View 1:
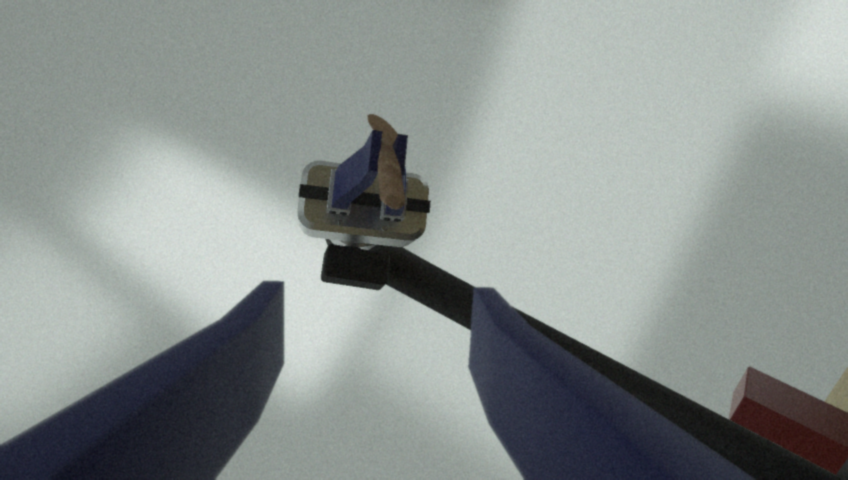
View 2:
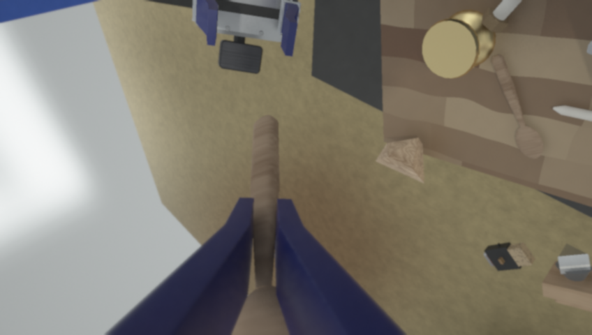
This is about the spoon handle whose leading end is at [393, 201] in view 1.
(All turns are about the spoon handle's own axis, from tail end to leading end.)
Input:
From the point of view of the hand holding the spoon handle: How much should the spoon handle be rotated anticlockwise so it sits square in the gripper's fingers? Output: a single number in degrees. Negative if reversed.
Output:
-30
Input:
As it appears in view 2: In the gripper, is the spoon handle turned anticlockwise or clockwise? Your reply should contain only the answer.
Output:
Anticlockwise
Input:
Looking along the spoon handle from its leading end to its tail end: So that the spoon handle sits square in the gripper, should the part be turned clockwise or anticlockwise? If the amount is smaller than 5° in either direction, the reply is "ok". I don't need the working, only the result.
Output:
Anticlockwise
